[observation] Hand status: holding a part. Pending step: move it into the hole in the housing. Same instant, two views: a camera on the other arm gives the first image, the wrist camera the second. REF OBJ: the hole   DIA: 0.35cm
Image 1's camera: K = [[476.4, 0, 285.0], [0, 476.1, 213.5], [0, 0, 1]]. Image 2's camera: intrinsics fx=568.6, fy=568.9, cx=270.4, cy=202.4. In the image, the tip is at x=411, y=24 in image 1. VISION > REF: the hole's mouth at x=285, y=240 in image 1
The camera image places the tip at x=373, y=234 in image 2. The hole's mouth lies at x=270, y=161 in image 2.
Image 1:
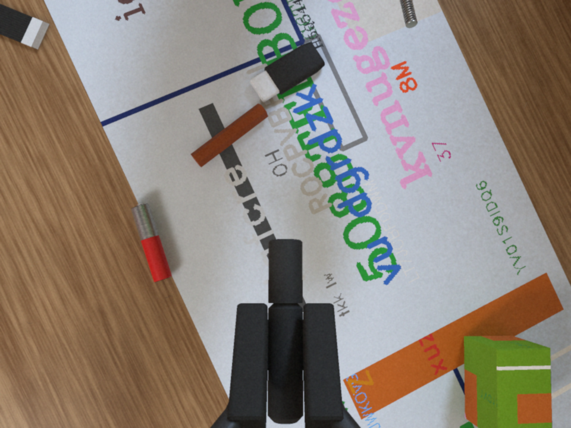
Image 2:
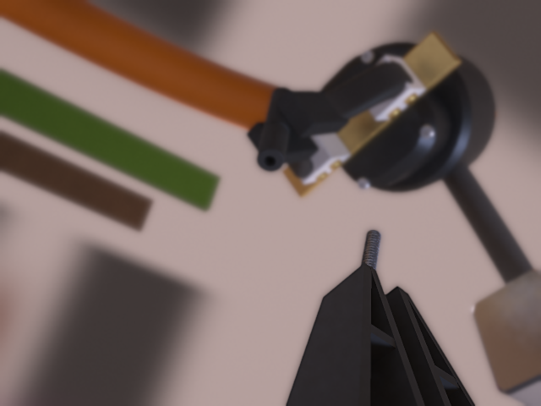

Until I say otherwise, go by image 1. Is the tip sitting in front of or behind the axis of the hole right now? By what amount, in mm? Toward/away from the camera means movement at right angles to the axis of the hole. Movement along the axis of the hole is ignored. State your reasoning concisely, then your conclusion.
Image 1: tip at x=411, y=24, hole at x=285, y=240
Image 2: tip at x=373, y=234, hole at x=270, y=161
Let g be the gap along the axis, d the offset away from image 1's camera, and s the offset to the right in image 1
s ≈ 31.6 mm
In image 1 it looks 53.0 mm out along the axis: 0.99 g - 0.11 d + 0.02 s = 53.0
In image 2 it looks 21.5 mm across the axis (right is positive): -0.79 d + 0.62 s = 21.5
Solving: g = 52.6 mm, d = -2.4 mm
Answer: In front, 2.4 mm

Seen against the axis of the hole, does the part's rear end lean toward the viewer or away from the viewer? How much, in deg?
Away, 3°
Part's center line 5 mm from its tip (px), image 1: x=407, y=7
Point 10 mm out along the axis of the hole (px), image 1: x=285, y=199
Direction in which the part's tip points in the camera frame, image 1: [0.14, 0.96, -0.23]
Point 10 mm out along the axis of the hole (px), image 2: x=265, y=181
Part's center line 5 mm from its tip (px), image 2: x=370, y=253
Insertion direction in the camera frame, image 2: [0.11, -0.60, 0.79]
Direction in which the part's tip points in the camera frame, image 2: [0.25, -0.64, 0.73]
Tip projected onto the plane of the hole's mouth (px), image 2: x=366, y=103
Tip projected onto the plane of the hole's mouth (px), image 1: x=421, y=237

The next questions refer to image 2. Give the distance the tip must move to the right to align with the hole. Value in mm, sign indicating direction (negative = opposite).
-24.5

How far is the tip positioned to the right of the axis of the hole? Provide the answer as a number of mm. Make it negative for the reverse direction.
24.5

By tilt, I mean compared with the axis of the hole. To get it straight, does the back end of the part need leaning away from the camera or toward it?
Toward the camera

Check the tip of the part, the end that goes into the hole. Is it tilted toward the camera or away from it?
Toward the camera
